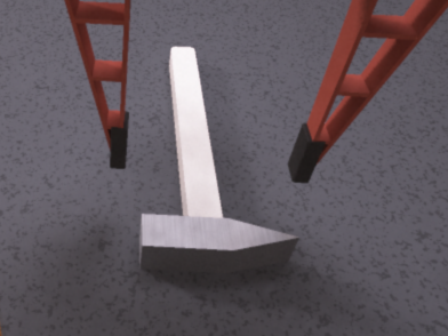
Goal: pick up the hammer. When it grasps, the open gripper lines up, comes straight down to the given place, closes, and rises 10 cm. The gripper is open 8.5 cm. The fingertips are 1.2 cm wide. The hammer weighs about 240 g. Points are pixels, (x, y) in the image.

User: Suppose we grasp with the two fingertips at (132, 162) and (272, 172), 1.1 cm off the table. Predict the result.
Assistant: It's held firmly, and lifts cleanly.
